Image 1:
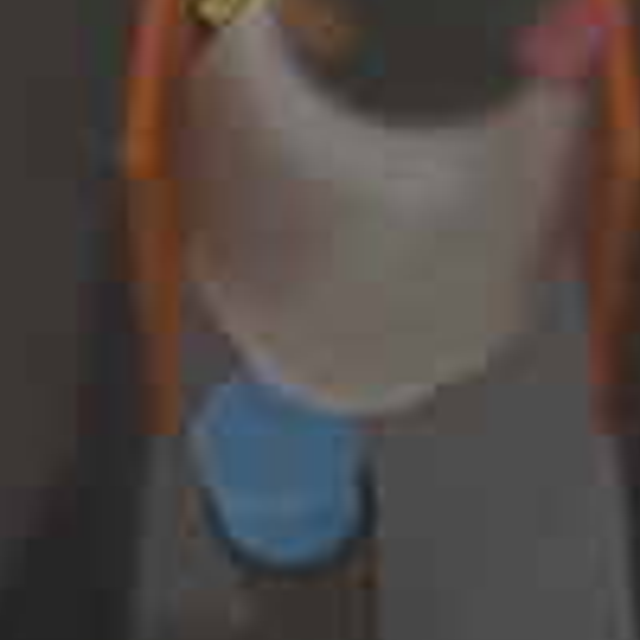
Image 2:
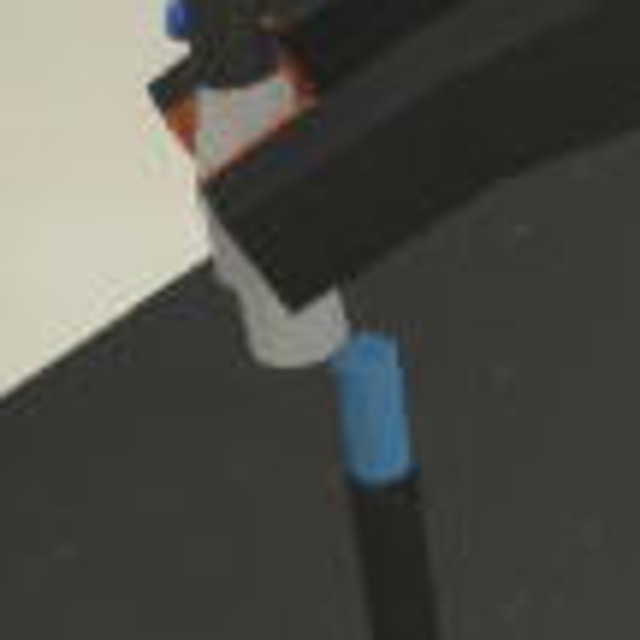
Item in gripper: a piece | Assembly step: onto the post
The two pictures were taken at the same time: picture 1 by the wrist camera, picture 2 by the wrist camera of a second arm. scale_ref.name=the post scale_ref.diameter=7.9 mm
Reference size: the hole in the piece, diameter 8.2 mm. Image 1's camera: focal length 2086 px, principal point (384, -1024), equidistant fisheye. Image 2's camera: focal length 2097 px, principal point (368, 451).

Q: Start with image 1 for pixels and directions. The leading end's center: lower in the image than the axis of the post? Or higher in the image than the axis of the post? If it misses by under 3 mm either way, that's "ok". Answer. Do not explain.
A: higher
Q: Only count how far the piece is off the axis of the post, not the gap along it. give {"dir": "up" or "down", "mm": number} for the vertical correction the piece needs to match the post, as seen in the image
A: {"dir": "down", "mm": 7.2}
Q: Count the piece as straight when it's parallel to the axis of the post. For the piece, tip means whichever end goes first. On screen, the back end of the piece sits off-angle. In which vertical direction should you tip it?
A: Down
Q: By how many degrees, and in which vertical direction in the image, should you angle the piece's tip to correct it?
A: 2° up
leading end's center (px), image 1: (354, 302)
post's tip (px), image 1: (273, 439)
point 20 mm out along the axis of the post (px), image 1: (250, 349)
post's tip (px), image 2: (364, 348)
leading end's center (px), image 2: (300, 341)
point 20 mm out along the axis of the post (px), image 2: (345, 212)
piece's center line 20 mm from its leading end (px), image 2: (269, 203)
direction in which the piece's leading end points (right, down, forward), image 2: [0.17, 0.81, 0.56]
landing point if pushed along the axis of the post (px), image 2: (301, 347)
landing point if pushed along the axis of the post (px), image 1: (354, 307)
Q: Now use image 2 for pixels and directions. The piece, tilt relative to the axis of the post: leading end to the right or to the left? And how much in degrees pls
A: 3° right
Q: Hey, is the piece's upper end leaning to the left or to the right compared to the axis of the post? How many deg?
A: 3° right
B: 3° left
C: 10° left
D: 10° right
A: B
